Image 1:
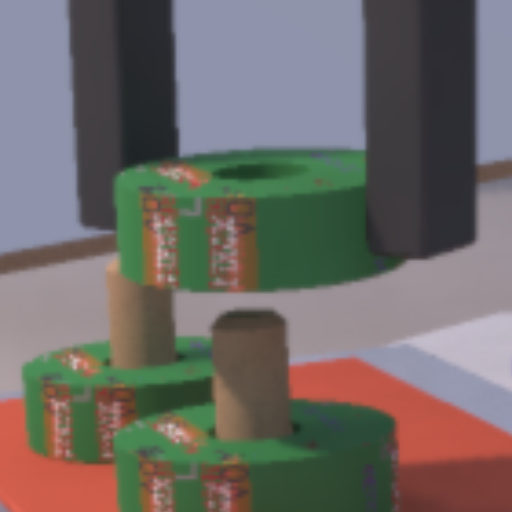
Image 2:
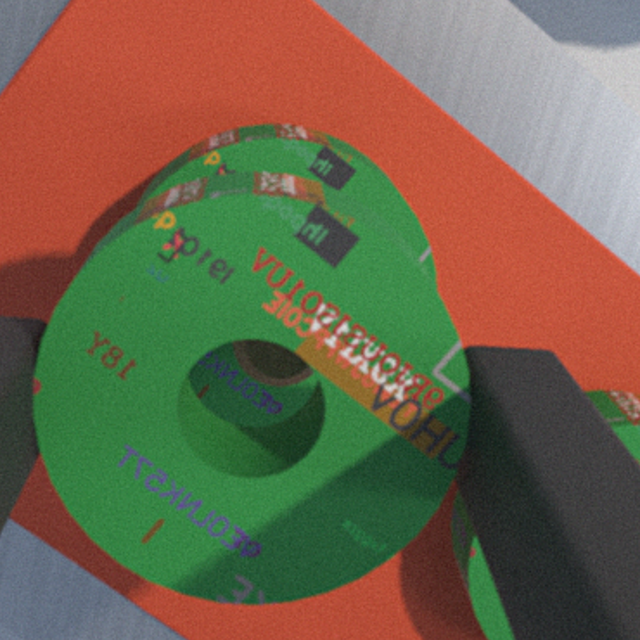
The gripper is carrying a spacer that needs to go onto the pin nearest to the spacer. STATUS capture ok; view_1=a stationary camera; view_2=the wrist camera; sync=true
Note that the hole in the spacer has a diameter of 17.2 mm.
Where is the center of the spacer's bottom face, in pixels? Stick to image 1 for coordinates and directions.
(263, 262)

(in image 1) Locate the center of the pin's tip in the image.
(248, 313)

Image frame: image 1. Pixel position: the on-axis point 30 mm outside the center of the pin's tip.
(239, 143)

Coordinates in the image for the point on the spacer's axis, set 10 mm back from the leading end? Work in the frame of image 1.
(261, 206)

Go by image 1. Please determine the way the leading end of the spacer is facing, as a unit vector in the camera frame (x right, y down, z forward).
[0.07, 0.95, 0.32]

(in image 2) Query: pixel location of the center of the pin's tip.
(281, 345)

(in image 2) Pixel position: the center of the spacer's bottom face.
(253, 364)

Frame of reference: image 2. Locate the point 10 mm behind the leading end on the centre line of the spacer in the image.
(252, 391)

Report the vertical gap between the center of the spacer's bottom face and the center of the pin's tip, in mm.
9.3

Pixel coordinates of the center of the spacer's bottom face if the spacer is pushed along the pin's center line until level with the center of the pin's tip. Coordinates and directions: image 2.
(251, 341)

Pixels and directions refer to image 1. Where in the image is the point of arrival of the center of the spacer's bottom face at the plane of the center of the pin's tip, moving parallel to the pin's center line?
(265, 315)

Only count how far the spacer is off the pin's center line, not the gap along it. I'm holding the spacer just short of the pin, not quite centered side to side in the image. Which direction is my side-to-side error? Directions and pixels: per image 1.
Rightward.

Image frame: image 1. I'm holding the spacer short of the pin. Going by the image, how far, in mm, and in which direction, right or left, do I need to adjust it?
3.1 mm, left

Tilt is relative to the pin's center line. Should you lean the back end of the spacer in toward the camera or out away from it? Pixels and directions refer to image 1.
away

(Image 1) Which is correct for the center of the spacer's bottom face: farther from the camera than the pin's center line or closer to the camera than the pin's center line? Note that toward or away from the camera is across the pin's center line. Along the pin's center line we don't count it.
closer

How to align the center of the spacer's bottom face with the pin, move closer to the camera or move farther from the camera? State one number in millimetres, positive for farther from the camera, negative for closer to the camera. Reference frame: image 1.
+2.8

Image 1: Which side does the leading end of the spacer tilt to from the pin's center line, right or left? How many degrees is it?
1 degree left

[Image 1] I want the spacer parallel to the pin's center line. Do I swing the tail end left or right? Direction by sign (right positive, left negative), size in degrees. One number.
-1
